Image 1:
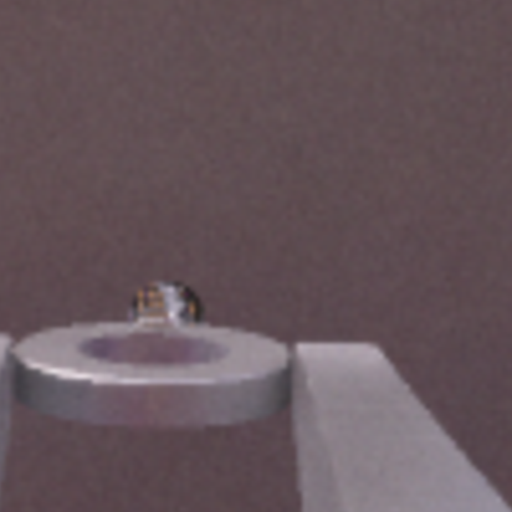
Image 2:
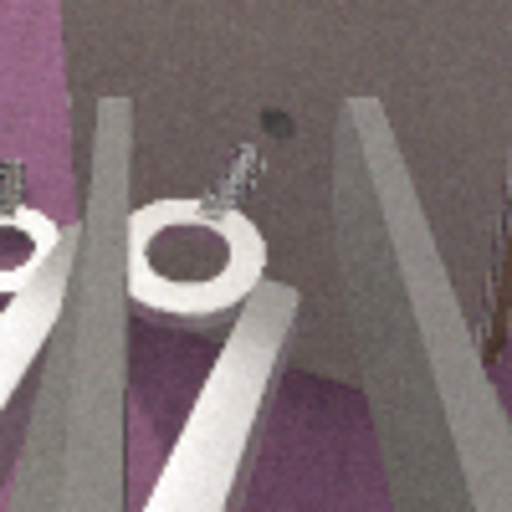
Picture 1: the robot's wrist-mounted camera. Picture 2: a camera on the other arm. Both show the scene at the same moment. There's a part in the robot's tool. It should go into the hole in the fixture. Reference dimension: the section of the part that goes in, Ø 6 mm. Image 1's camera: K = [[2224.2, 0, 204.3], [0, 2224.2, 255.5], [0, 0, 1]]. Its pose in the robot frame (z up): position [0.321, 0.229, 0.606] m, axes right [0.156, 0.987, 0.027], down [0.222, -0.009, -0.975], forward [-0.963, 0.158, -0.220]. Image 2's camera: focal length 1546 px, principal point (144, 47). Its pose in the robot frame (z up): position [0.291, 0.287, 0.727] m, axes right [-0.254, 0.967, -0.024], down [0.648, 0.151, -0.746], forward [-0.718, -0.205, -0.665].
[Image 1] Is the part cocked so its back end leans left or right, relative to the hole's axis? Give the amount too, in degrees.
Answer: Left, 1°

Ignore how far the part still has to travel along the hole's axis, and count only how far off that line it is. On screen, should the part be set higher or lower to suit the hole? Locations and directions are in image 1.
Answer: lower

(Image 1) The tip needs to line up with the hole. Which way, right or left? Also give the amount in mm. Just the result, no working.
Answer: Right, 0.5 mm

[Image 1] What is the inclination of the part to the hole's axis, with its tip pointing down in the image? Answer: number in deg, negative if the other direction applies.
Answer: 3

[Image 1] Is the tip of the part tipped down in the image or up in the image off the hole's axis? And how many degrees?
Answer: Down, 3°
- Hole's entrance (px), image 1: (169, 315)
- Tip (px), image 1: (162, 313)
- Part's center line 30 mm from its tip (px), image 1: (150, 389)
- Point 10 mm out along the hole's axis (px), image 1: (168, 343)
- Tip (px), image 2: (249, 157)
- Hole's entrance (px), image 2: (276, 124)
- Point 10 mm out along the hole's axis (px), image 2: (254, 166)
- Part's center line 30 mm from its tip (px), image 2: (169, 291)
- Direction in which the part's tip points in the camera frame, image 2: [0.42, -0.57, 0.71]
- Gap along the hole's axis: 11.2 mm
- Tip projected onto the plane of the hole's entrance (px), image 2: (274, 110)
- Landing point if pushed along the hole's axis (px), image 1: (164, 285)
